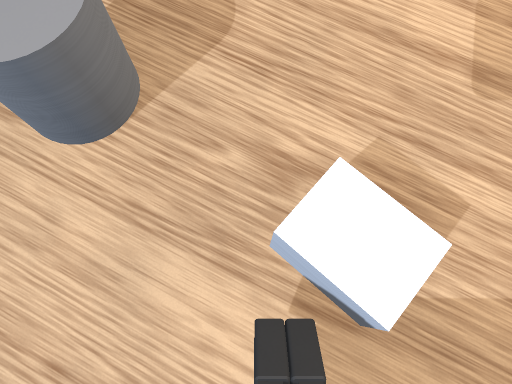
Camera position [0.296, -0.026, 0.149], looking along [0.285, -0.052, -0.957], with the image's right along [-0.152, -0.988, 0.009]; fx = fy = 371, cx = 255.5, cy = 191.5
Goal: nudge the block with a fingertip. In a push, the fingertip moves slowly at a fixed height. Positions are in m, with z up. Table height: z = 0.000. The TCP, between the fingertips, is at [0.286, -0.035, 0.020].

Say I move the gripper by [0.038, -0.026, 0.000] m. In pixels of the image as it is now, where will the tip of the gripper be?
[336, 207]

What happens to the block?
It slides, and turns clockwise by about 35° (seen from above).

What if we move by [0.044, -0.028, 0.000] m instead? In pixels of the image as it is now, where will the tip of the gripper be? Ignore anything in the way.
[338, 193]
